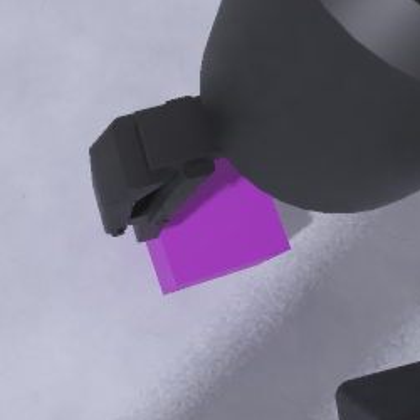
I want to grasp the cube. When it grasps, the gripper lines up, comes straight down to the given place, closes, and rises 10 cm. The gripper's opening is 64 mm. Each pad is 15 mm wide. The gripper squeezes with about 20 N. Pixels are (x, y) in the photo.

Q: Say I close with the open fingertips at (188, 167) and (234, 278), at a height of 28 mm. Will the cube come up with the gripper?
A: Yes
